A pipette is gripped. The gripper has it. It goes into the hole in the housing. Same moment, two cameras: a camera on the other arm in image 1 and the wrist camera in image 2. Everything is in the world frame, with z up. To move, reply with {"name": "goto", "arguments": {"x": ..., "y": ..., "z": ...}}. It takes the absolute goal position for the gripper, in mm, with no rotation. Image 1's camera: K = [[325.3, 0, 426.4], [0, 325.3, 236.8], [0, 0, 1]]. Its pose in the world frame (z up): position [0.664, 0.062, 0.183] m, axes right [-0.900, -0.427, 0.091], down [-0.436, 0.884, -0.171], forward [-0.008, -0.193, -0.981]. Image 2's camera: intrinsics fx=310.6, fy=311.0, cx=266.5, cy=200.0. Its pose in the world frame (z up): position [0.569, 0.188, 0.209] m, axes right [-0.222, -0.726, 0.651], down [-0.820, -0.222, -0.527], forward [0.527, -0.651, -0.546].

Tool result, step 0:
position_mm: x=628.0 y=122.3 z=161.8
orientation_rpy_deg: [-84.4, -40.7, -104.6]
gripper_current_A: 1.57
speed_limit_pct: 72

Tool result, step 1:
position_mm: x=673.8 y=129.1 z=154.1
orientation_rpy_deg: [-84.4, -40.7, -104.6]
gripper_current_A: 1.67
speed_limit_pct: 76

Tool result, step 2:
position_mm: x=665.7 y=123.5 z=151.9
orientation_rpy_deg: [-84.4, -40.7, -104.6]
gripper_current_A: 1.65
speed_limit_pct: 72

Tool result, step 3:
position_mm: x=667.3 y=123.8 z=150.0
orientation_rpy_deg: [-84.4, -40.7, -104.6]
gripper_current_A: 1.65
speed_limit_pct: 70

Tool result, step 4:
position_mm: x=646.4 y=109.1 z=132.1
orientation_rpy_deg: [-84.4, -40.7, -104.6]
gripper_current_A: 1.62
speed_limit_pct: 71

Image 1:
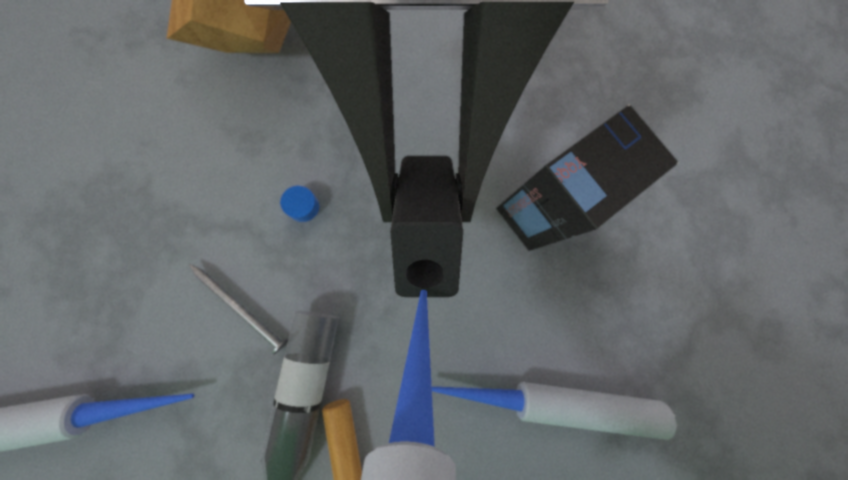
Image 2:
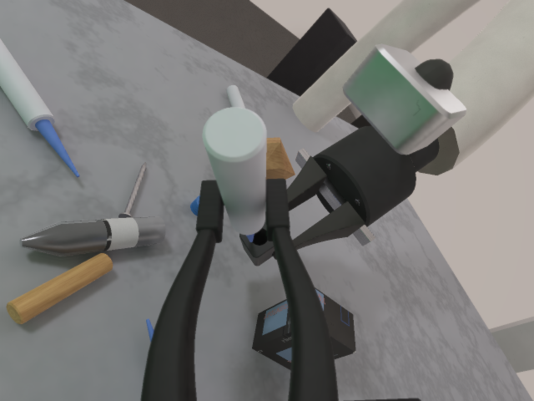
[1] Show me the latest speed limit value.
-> 71%
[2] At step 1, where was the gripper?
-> x=673.8 y=129.1 z=154.1
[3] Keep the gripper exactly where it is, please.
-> {"name": "goto", "arguments": {"x": 646.4, "y": 109.1, "z": 132.1}}
